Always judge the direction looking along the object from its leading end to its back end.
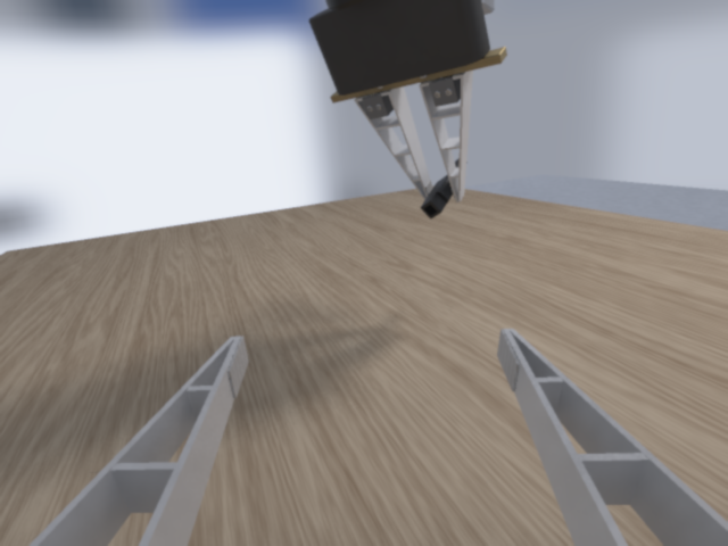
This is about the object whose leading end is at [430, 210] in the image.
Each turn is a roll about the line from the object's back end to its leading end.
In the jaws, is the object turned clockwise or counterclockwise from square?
Counterclockwise

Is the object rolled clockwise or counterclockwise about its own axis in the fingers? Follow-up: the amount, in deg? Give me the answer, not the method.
Counterclockwise, 29 deg
